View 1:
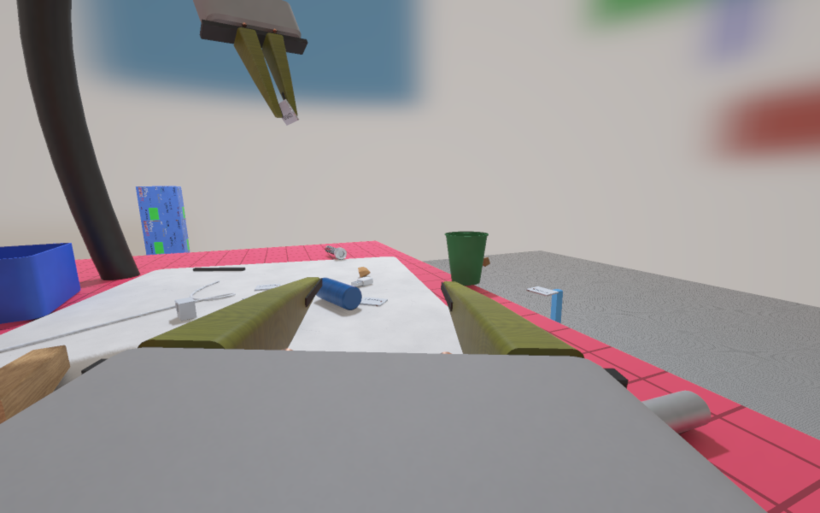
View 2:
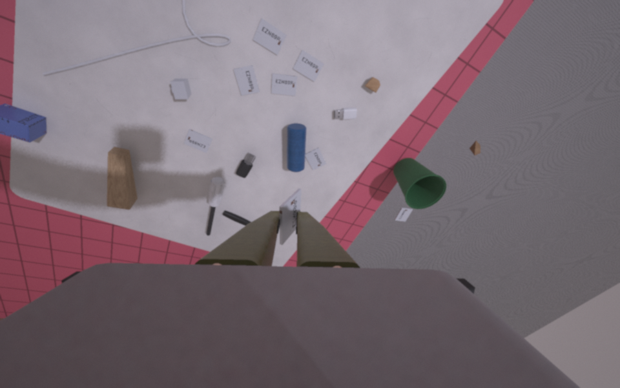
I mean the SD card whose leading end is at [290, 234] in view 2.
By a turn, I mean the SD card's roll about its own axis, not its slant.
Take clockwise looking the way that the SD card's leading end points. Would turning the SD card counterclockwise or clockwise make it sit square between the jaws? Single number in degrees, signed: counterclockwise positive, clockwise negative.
28

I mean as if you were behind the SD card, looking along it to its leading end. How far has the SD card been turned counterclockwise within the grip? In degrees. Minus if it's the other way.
-28

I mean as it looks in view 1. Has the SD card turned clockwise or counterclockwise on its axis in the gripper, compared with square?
counterclockwise

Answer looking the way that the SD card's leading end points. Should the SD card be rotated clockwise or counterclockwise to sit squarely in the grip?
counterclockwise

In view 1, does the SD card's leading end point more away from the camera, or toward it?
toward
